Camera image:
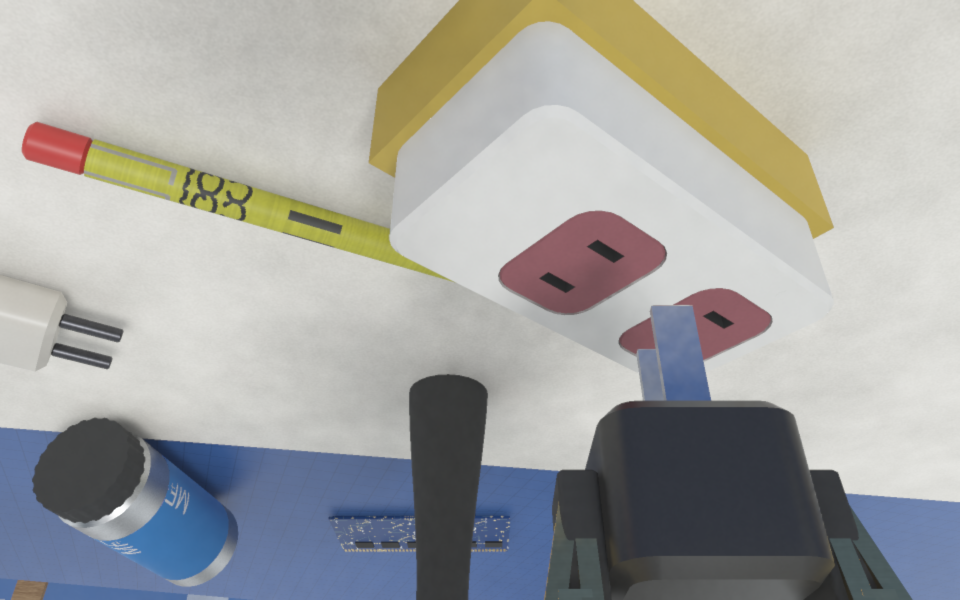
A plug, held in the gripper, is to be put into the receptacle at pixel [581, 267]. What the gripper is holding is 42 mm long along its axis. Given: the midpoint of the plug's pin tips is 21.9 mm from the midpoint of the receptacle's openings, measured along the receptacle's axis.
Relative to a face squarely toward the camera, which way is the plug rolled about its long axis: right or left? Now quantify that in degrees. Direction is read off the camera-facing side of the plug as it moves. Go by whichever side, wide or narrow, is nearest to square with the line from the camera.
right, 15.8°

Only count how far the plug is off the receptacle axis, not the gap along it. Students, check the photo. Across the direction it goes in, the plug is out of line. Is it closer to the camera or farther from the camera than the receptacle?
Closer

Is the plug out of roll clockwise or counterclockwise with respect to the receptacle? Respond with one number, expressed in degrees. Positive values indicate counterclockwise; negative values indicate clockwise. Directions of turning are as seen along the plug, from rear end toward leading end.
40.4

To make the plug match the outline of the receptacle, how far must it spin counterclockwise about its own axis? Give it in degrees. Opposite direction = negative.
-40.4

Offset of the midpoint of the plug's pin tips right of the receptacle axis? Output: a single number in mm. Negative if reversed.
13

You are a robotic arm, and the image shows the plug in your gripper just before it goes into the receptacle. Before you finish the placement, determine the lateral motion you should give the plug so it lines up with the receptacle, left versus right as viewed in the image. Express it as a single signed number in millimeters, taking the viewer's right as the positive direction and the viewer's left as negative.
-13 mm

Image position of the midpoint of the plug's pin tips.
(662, 329)

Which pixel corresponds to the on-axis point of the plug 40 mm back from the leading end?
(706, 587)

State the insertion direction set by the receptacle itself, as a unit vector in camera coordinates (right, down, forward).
[0.00, -0.80, 0.59]

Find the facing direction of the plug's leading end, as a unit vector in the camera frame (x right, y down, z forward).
[0.00, -0.80, 0.59]

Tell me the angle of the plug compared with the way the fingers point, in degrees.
5.4°

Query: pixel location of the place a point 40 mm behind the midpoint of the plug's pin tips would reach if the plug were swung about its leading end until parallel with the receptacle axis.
(706, 587)

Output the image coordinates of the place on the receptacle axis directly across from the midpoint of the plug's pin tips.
(590, 366)

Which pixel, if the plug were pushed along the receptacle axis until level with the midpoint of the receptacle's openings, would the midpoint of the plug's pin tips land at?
(645, 226)
